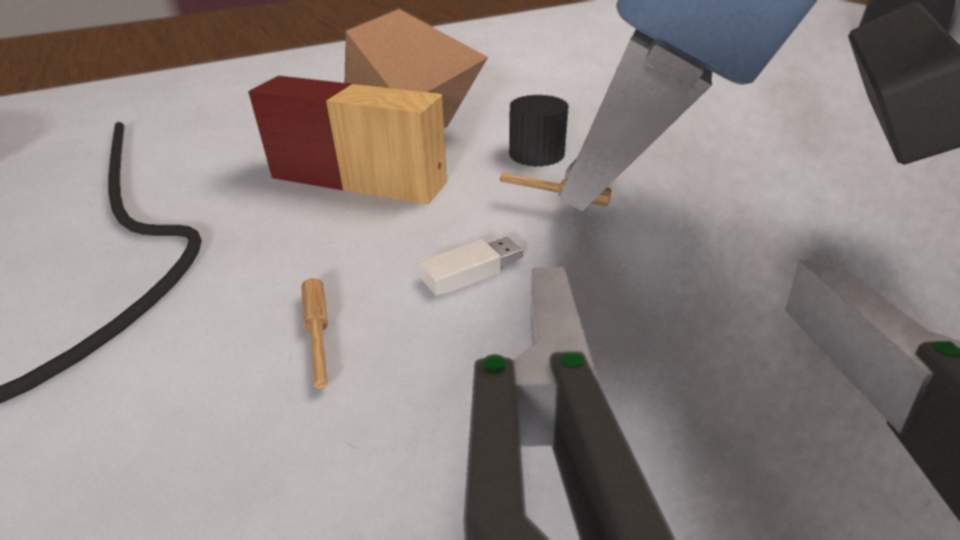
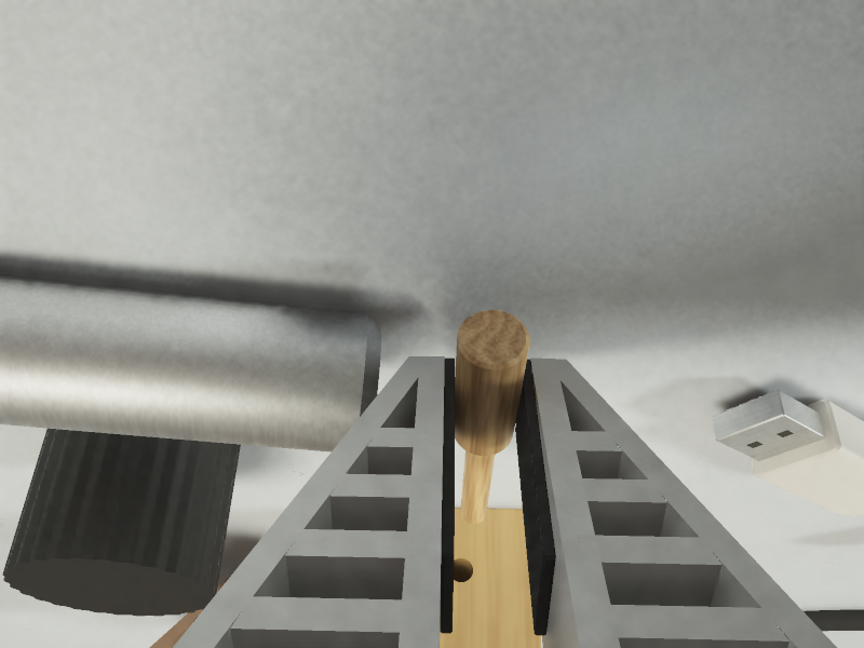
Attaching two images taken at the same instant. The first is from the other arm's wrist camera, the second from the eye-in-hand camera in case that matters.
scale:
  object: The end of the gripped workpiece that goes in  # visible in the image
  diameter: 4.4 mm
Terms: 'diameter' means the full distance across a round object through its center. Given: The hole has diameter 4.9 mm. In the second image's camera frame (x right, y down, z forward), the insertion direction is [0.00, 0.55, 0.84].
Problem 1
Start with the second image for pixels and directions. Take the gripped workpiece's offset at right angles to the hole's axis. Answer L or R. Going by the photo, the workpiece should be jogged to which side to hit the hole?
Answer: L

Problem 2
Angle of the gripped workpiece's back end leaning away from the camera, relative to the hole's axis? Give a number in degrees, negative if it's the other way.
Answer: 2

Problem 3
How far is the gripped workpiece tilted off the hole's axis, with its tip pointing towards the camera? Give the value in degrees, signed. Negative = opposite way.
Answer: 2
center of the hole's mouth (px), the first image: [439, 166]
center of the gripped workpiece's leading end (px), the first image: [501, 177]
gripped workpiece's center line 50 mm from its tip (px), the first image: [604, 196]
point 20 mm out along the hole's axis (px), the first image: [477, 172]
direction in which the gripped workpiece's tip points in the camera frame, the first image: [-0.94, -0.22, 0.26]
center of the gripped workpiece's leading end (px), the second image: [473, 511]
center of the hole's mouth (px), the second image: [461, 570]
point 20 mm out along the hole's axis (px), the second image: [464, 536]
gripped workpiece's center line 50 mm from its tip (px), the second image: [492, 348]
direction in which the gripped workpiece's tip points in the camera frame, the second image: [-0.01, 0.58, 0.82]
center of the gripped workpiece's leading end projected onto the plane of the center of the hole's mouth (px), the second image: [466, 570]
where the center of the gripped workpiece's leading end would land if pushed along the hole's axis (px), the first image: [438, 167]

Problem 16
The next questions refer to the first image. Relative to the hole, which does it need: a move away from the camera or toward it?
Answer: away

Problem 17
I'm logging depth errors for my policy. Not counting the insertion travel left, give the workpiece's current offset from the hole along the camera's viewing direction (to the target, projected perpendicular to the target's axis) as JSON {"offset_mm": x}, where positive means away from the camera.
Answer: {"offset_mm": -1.0}
